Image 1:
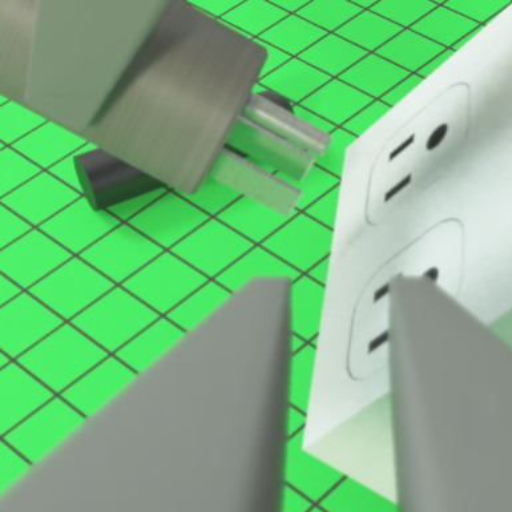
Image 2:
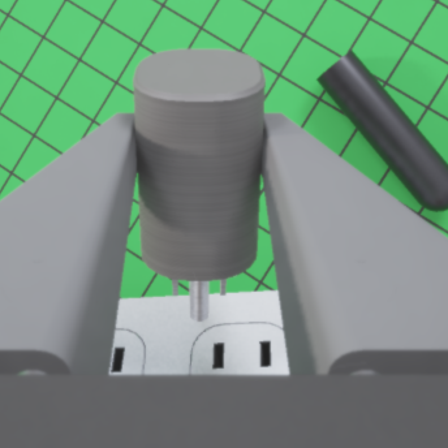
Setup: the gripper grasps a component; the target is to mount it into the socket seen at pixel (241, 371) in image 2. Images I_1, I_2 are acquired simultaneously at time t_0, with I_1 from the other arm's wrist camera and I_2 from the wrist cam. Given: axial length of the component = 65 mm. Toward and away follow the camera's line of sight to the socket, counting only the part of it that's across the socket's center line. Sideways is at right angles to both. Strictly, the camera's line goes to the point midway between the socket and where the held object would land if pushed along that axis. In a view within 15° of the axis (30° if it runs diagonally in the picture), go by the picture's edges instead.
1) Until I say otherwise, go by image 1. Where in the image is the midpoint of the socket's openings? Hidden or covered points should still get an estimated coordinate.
(416, 153)
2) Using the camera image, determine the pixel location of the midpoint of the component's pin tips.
(313, 168)
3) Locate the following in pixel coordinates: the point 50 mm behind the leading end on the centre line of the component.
(81, 42)
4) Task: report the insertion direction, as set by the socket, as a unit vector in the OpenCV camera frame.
[0.76, 0.49, 0.42]
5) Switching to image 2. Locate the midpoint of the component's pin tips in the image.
(199, 301)
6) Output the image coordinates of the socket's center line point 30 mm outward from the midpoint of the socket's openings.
(227, 303)
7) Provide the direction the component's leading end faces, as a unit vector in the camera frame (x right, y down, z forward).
[0.00, 0.90, 0.44]
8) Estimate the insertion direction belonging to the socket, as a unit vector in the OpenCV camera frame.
[0.15, 0.76, 0.63]
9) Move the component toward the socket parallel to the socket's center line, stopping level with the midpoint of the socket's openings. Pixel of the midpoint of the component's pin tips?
(208, 337)
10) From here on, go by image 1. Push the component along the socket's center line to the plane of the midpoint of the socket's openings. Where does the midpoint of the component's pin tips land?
(377, 213)
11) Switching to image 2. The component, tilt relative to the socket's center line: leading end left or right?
Left
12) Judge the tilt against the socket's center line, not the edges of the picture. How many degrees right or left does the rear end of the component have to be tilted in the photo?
11° left.
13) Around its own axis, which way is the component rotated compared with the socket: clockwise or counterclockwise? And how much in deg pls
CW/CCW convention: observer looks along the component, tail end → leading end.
Counterclockwise, 4°
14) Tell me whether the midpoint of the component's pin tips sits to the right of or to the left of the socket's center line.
Left
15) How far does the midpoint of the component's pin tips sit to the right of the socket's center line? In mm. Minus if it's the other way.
-6.8
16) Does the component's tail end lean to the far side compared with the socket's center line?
Yes
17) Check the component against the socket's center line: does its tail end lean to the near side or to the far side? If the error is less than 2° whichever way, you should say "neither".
Far side
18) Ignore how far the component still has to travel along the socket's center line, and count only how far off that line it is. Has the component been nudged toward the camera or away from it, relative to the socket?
Away from it
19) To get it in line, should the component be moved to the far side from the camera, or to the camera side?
To the camera side, 12.7 mm.
